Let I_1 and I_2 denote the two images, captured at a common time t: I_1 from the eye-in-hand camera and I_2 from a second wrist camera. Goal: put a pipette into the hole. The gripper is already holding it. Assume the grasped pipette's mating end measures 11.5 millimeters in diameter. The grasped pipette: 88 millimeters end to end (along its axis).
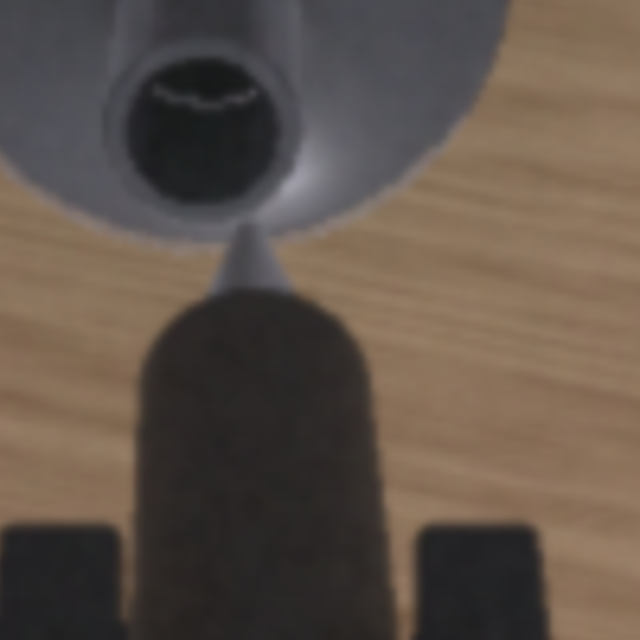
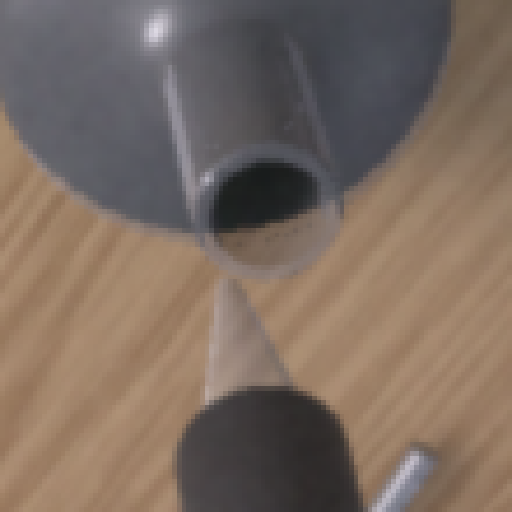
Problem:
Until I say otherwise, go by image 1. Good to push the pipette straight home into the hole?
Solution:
Not yet. Shift the pipette 3.8 mm left and 4.1 mm towards the camera. Then guide it straight in.
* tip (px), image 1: [248, 235]
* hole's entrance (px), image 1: [202, 132]
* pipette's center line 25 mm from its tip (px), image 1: [253, 371]
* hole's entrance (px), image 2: [268, 215]
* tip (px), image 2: [228, 287]
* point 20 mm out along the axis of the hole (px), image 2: [294, 318]
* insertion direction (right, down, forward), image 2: [-0.14, -0.67, 0.73]
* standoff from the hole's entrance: 10.8 mm
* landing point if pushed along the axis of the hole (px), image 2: [216, 232]
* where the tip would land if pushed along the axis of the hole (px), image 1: [249, 184]
